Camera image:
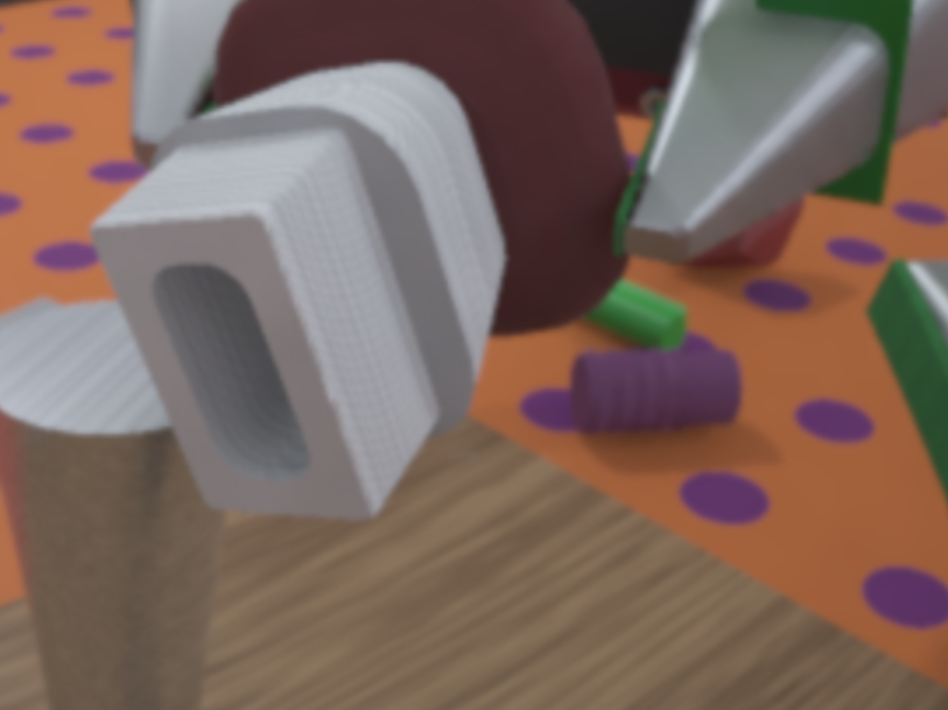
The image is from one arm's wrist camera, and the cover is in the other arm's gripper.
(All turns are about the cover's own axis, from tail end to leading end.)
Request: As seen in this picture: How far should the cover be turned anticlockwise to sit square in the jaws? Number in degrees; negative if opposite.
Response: -17
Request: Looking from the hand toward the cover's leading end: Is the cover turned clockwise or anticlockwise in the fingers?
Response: Clockwise
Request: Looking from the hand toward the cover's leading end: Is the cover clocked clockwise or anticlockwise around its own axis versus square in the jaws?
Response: Clockwise
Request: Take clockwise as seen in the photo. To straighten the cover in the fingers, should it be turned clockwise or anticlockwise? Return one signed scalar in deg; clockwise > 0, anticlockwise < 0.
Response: +17
